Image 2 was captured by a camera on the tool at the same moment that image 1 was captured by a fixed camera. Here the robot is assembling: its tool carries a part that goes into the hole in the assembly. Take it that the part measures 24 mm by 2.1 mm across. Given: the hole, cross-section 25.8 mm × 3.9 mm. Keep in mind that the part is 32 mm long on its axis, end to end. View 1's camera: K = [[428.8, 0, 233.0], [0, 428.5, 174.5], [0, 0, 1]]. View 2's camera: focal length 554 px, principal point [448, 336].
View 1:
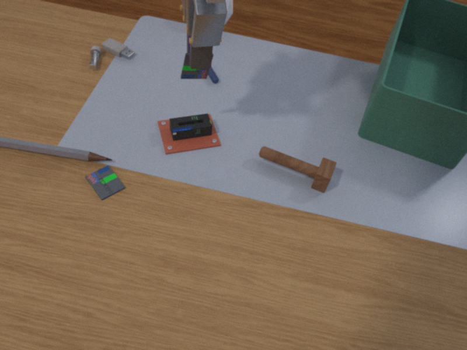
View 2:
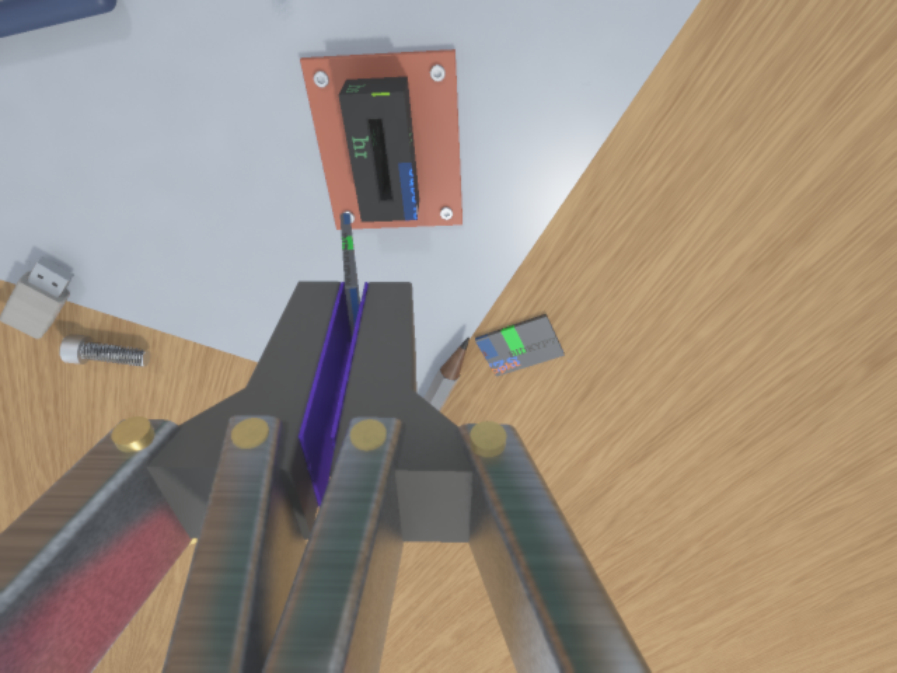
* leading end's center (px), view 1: [193, 78]
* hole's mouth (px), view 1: [190, 122]
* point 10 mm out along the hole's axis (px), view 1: [191, 115]
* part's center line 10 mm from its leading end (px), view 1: [195, 71]
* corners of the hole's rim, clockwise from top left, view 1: [177, 122], [202, 119], [203, 121], [178, 125]
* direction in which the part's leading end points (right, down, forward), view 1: [-0.24, 0.45, 0.86]
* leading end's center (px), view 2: [351, 263]
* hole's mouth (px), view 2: [380, 162]
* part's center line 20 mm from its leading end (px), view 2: [355, 310]
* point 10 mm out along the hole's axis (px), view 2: [377, 177]
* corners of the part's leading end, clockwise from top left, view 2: [339, 213], [349, 212], [361, 307], [352, 308]
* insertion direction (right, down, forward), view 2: [0.02, -0.66, 0.75]
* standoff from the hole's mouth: 56.8 mm
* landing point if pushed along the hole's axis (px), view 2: [379, 156]
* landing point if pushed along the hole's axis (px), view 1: [192, 121]
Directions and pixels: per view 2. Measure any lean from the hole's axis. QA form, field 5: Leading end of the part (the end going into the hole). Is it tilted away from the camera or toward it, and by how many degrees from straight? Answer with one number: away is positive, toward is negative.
9.8°
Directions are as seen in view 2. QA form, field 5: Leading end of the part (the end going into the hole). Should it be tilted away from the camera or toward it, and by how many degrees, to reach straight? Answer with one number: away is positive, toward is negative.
-9.8°
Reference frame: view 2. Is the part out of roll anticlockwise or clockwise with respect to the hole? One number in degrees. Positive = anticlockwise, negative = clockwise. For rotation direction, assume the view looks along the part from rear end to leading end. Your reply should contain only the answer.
-3.1
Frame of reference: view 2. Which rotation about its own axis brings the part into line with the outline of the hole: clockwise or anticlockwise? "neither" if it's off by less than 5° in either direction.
neither
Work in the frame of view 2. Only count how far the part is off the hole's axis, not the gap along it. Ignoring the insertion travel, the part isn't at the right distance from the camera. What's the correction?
Move it farther from the camera.
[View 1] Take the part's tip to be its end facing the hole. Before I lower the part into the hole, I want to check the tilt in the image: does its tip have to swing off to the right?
Yes
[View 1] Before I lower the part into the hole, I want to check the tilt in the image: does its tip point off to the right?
No
